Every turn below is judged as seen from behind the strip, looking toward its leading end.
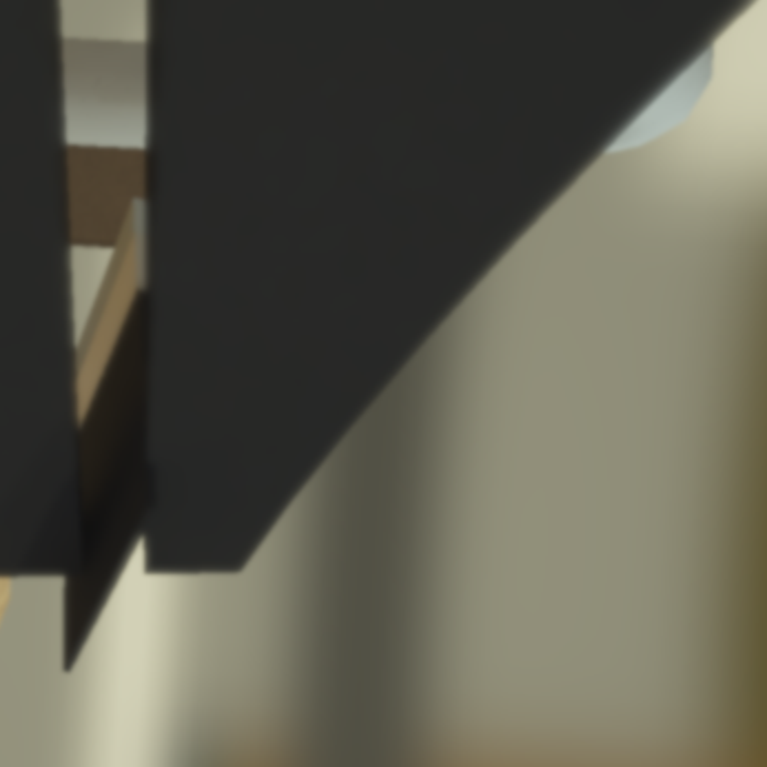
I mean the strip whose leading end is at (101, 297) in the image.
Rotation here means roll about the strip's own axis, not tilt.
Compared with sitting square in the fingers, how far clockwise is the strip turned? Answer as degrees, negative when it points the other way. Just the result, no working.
17
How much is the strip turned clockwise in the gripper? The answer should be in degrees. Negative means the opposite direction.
17
